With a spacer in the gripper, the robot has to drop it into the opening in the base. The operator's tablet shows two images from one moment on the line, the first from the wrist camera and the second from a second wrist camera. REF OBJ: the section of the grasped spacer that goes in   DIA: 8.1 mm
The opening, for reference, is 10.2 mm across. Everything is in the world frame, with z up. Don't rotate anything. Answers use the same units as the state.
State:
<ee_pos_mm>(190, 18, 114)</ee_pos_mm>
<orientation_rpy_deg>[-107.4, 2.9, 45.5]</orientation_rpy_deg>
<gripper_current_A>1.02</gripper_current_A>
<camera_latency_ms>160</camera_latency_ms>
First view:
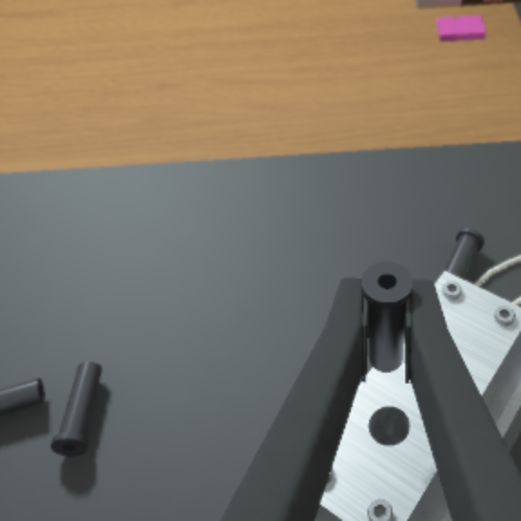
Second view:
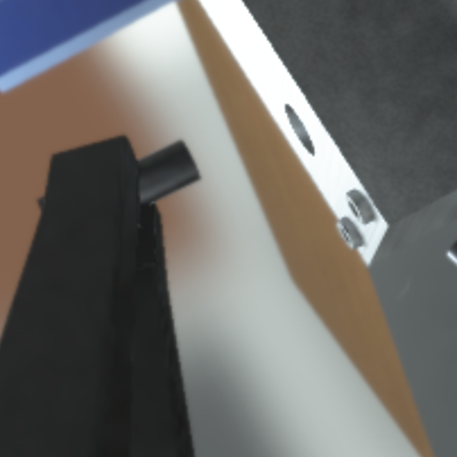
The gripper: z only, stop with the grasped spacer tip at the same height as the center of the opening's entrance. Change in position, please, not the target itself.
(0, 0, -18)
